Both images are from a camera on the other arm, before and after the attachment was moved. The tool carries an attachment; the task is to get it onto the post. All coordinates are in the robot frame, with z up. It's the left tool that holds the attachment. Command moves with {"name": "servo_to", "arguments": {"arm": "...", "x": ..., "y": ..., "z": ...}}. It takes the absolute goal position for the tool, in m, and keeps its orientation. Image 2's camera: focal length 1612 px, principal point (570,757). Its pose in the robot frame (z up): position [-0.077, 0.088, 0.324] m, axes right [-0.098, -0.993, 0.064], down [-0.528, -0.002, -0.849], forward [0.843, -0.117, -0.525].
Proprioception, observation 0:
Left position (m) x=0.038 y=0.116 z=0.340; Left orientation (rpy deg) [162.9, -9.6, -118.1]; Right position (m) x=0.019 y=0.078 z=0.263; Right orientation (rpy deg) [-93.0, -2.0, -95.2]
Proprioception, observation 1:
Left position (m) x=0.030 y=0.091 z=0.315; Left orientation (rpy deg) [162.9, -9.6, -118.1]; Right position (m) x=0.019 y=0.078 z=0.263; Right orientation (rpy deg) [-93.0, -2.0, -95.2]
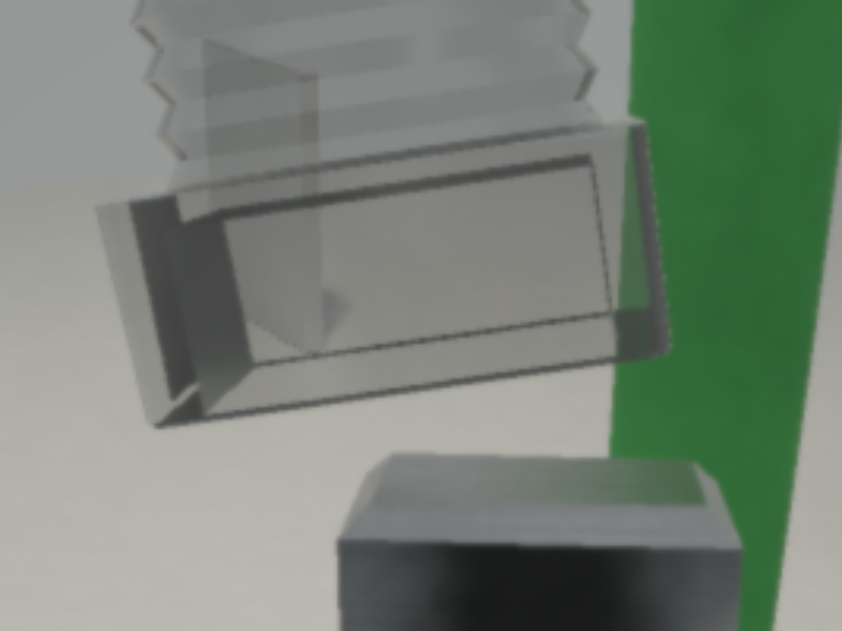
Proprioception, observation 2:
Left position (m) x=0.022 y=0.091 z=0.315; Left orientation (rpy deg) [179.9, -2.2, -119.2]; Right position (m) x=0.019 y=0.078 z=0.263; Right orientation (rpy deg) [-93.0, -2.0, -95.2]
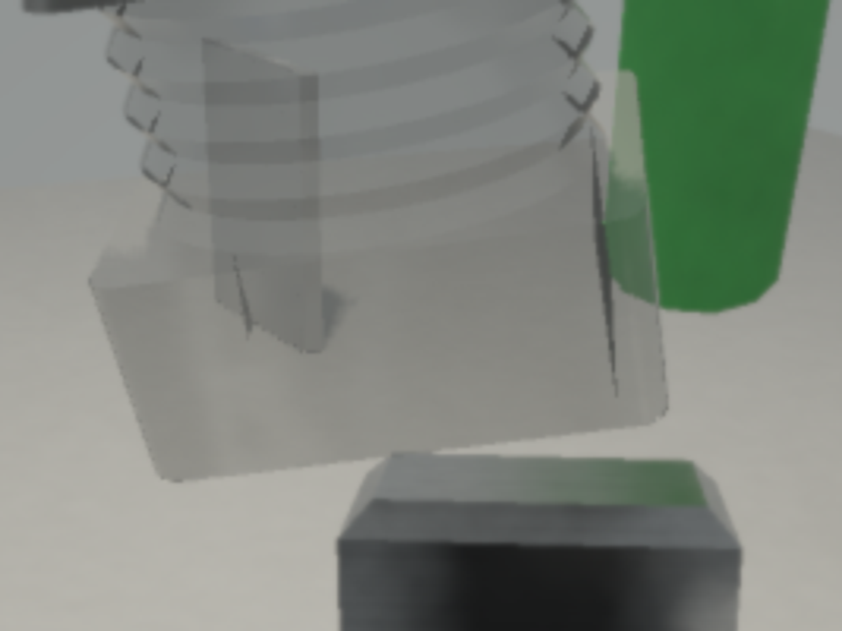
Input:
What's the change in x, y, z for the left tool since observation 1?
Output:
x=-0.008 y=0.000 z=0.000
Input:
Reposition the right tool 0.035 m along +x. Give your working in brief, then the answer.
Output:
Now at x=0.019 y=0.078 z=0.263
Move by x=0.035 y=0.000 z=0.000
x: 0.019 + 0.035 = 0.054
y: 0.078 + 0.000 = 0.078
z: 0.263 + 0.000 = 0.263
=> {"name": "servo_to", "arguments": {"arm": "right", "x": 0.054, "y": 0.078, "z": 0.263}}
